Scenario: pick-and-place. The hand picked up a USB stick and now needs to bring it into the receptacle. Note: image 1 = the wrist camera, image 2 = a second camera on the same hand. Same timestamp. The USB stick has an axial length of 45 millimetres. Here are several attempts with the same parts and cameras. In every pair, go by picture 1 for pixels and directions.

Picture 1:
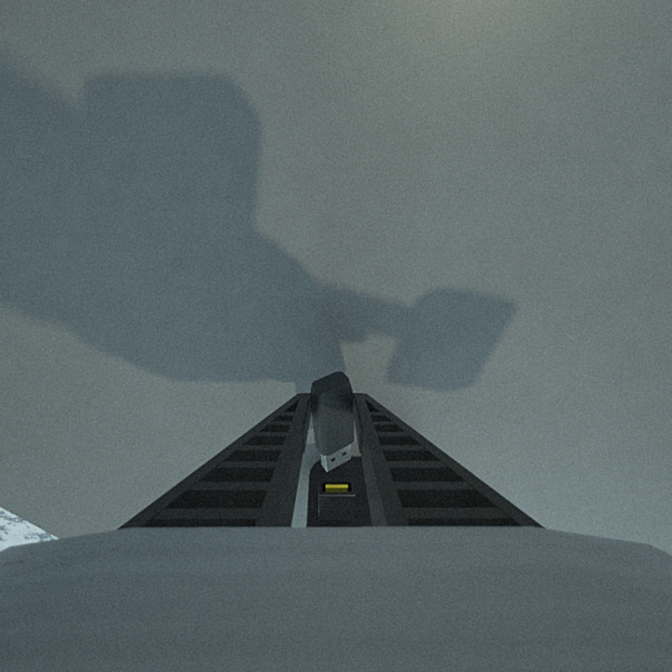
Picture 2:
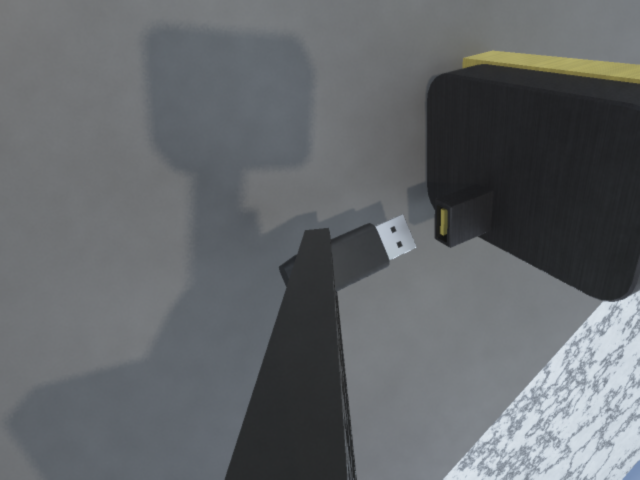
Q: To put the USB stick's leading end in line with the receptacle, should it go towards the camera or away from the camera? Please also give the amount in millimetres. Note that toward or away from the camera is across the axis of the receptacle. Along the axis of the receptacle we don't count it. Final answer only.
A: towards, 3.8 mm
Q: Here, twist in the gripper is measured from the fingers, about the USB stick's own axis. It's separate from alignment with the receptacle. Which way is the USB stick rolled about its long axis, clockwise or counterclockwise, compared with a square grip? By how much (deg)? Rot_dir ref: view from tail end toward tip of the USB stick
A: counterclockwise, 31°
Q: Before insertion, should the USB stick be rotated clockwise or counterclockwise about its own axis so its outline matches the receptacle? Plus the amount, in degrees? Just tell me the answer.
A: clockwise, 31°
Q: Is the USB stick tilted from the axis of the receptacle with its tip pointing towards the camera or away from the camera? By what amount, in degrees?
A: 0°
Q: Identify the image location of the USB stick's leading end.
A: (336, 461)

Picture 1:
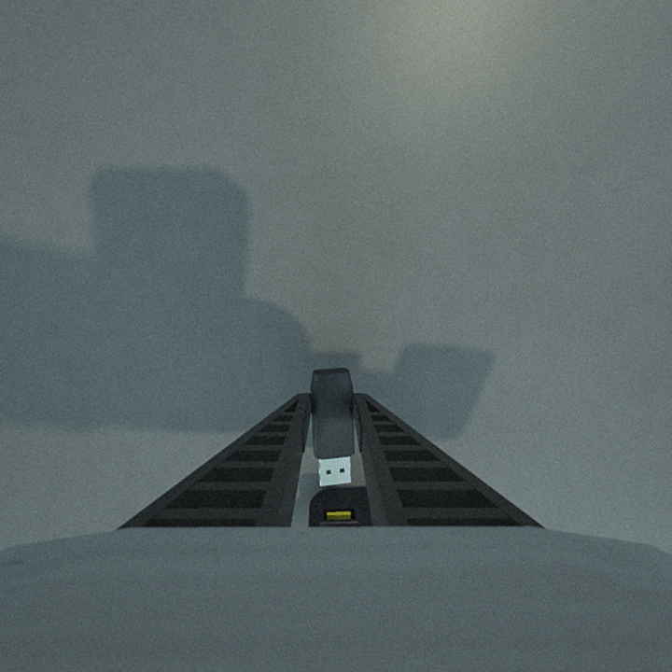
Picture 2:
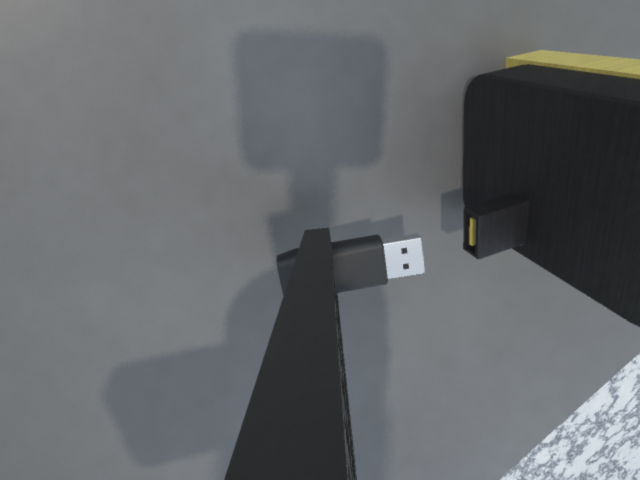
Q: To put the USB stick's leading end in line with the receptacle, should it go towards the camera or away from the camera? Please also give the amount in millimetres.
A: towards, 0.6 mm
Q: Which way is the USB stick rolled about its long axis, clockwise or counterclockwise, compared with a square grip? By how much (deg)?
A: counterclockwise, 10°
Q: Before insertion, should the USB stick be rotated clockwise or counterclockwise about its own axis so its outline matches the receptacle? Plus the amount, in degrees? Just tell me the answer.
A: clockwise, 9°
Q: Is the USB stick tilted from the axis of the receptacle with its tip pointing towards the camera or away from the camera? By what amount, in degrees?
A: towards, 16°
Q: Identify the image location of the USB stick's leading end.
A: (334, 481)

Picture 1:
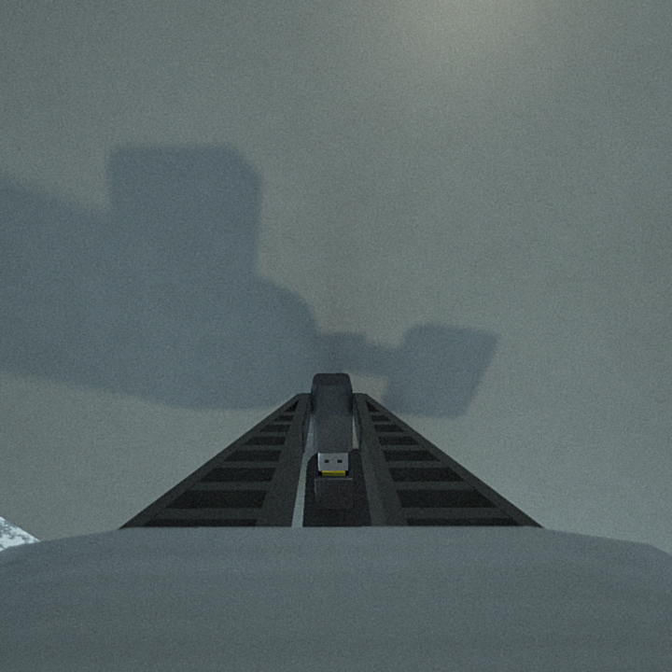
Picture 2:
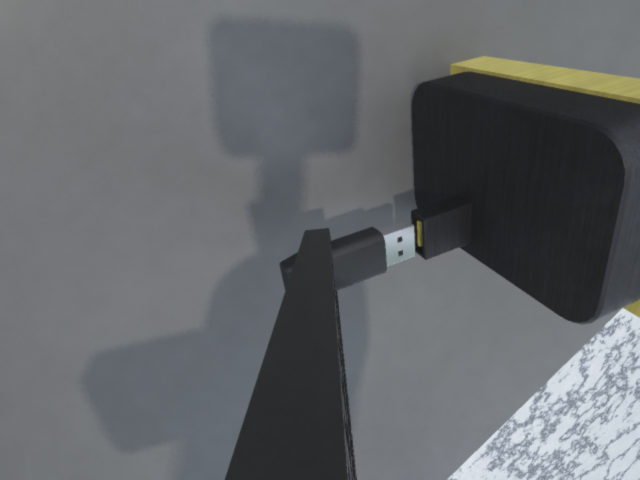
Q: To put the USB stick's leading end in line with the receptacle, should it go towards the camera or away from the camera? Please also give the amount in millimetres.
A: away, 0.1 mm
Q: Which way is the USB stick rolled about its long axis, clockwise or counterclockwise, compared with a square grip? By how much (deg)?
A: 0°
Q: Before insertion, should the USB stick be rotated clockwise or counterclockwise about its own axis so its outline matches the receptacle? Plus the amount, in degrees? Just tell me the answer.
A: 0°
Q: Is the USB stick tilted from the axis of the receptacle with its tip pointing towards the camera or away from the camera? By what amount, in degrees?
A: 0°
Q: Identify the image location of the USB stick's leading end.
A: (333, 466)

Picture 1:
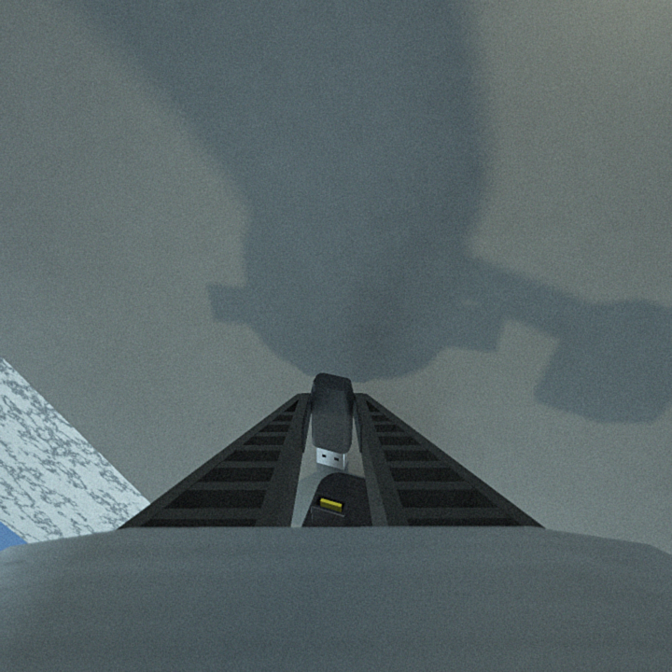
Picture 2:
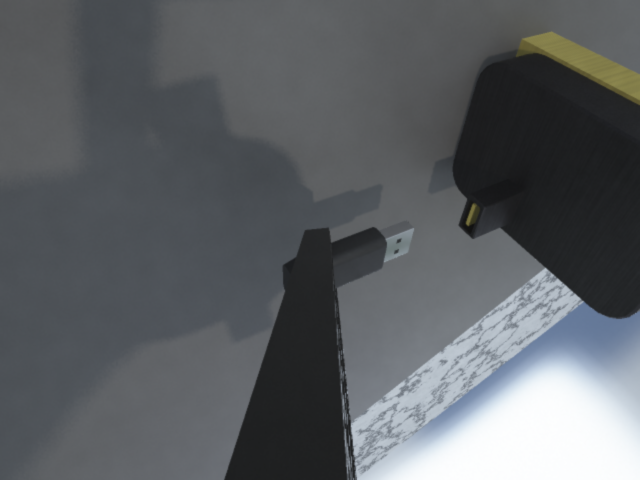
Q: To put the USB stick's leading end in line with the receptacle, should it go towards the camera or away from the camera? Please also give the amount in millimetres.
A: towards, 2.4 mm
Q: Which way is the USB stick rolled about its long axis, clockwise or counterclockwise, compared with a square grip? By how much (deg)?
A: clockwise, 19°
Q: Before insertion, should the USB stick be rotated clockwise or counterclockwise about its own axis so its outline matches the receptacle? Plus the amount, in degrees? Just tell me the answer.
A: 0°
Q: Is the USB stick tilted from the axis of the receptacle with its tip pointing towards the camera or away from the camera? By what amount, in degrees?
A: 0°
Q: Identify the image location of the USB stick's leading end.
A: (332, 462)

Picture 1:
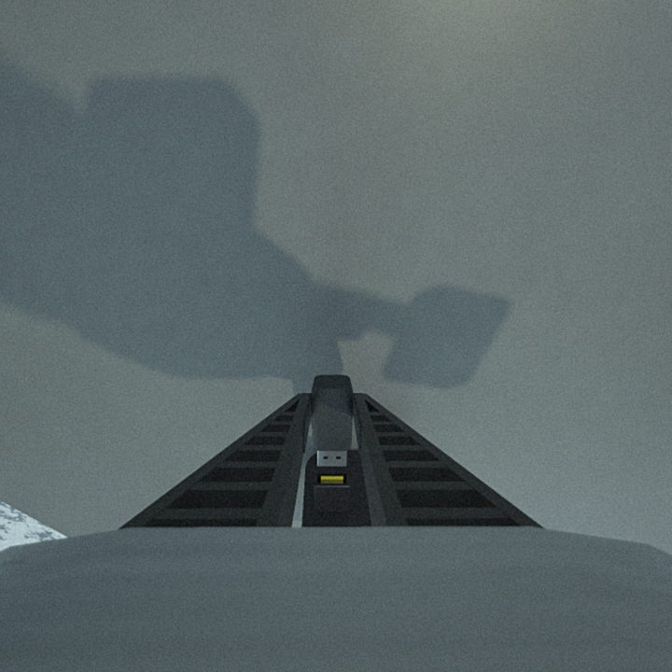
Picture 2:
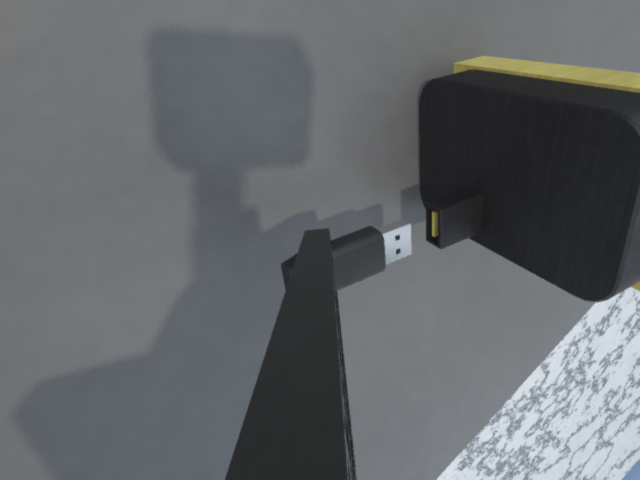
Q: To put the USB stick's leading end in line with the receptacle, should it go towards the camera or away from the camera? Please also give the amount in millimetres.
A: 0.0 mm
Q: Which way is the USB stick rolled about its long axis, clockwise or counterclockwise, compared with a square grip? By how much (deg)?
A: 0°
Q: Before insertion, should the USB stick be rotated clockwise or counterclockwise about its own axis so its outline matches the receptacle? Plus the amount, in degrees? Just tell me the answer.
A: 0°
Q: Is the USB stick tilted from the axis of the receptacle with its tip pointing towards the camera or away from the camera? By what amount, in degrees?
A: 0°
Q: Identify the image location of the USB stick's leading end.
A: (332, 462)

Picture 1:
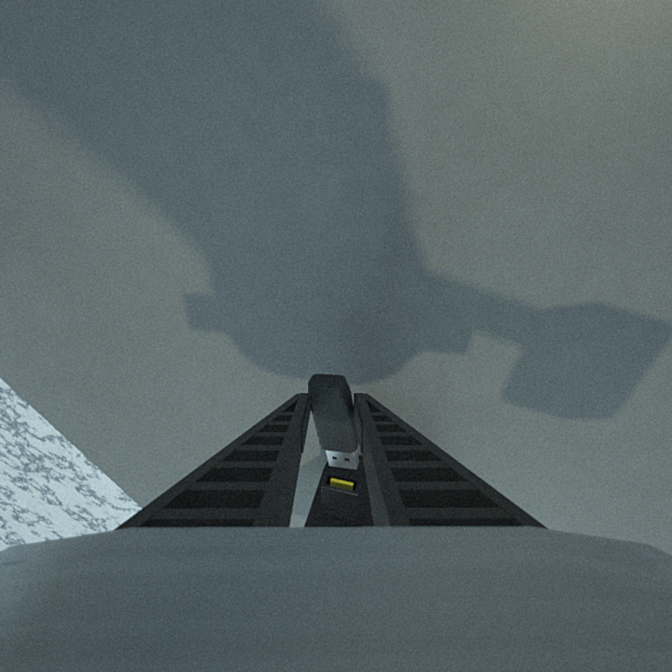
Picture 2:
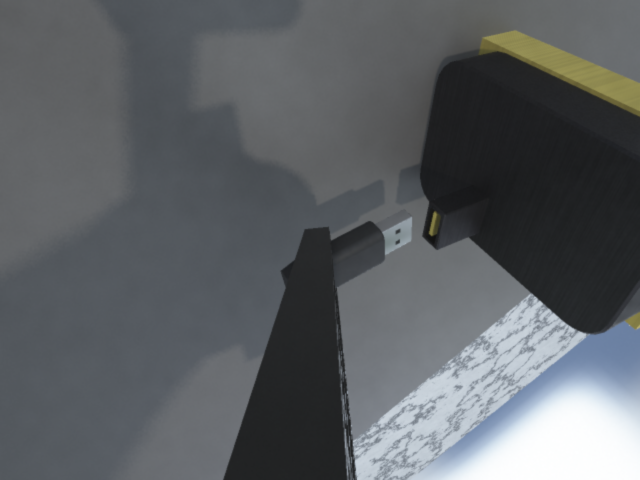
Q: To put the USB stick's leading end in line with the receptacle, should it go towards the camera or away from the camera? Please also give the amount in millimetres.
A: towards, 4.2 mm
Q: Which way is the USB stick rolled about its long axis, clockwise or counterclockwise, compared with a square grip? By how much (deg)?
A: clockwise, 17°
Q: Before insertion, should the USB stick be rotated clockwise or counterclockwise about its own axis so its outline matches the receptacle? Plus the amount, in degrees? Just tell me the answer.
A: counterclockwise, 2°
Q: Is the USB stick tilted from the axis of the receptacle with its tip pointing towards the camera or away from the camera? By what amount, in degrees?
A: towards, 1°
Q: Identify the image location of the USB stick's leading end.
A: (344, 463)
